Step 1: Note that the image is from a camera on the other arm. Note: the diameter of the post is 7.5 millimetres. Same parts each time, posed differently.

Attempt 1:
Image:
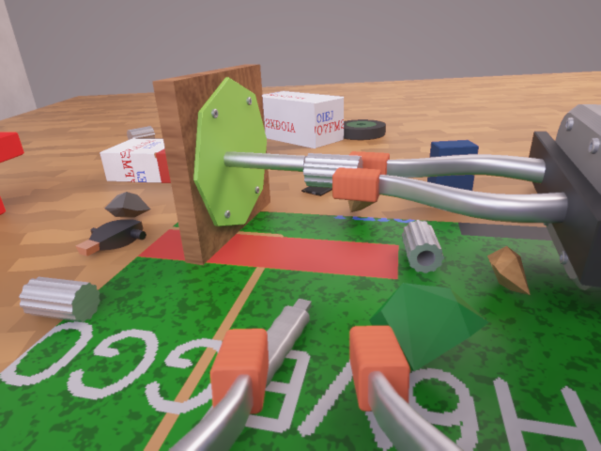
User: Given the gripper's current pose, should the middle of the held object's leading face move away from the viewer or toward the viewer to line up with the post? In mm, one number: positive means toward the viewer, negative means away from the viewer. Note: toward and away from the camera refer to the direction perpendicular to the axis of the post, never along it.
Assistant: -1.7
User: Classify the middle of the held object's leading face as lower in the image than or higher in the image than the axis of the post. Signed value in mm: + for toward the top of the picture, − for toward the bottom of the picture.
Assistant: -2.5
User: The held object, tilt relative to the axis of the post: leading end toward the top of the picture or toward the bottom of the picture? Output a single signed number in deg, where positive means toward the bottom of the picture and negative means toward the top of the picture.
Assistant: 0
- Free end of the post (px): [305, 164]
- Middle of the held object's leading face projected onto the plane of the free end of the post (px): [304, 169]
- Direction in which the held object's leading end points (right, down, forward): [-0.95, -0.10, 0.31]

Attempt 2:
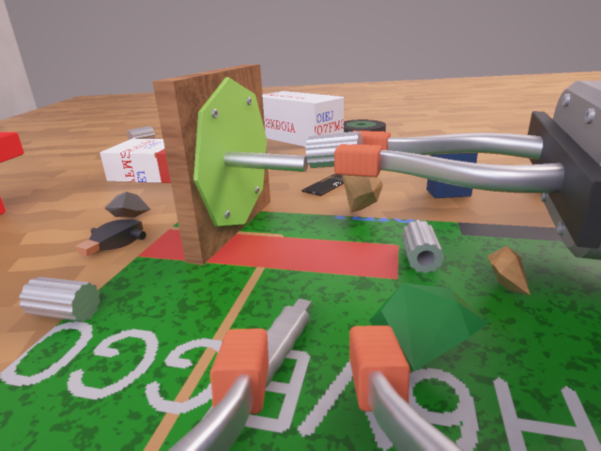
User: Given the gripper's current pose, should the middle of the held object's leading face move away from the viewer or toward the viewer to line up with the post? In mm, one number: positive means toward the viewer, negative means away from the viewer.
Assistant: 3.8
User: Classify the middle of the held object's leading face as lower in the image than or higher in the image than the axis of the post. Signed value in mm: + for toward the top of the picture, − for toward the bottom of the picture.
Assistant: 5.5
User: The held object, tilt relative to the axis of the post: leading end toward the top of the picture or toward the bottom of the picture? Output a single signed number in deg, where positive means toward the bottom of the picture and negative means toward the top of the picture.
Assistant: 7
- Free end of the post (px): [305, 164]
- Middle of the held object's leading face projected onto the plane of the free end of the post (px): [308, 152]
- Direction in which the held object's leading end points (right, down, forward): [-0.94, 0.01, 0.35]

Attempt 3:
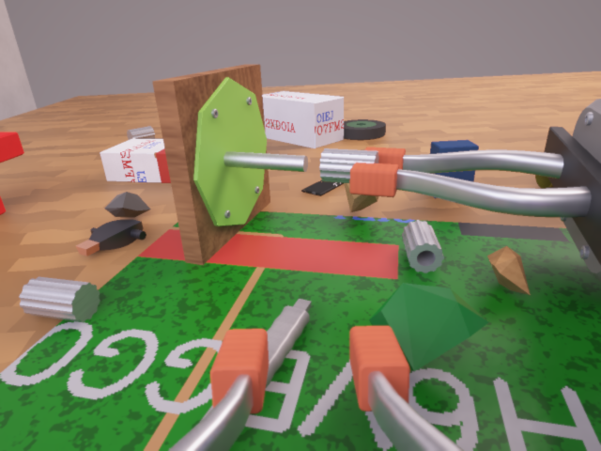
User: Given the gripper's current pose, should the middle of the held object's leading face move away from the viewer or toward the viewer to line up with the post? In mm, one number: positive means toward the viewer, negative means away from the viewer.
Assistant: 0.0
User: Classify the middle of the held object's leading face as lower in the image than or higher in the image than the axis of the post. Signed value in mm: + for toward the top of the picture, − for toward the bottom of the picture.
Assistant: 0.0
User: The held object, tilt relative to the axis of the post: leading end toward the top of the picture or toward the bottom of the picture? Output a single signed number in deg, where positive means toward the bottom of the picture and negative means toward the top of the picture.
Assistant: 0
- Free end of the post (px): [305, 164]
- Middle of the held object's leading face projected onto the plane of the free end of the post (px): [305, 164]
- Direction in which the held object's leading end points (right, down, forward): [-0.95, -0.10, 0.31]

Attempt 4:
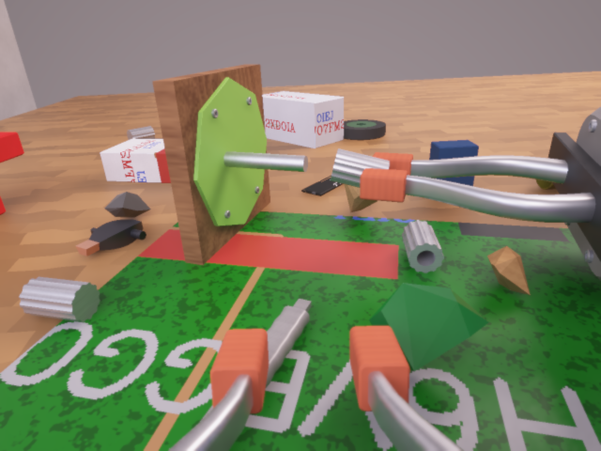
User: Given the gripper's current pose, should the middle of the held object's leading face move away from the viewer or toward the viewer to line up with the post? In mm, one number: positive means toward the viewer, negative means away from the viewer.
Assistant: 1.3
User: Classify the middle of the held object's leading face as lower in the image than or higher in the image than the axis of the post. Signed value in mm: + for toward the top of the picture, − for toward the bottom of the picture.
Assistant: 0.5
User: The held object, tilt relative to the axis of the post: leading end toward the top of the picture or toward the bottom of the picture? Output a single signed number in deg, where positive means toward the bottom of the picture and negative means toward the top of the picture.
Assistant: -10
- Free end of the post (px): [305, 164]
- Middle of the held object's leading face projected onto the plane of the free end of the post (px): [306, 163]
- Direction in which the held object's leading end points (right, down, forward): [-0.97, -0.24, 0.04]

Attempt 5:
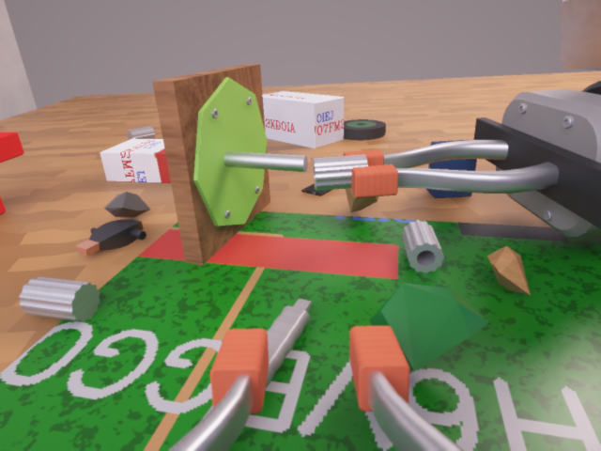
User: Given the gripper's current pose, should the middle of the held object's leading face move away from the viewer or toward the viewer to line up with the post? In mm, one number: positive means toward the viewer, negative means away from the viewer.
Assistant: 0.2
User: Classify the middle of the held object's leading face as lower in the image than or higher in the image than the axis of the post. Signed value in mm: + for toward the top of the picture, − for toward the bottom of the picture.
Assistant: -4.6
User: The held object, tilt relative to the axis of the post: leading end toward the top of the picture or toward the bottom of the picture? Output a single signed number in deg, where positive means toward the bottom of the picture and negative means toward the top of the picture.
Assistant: 8
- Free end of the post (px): [305, 164]
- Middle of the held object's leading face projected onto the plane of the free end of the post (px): [305, 174]
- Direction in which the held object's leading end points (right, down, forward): [-1.00, 0.08, -0.02]
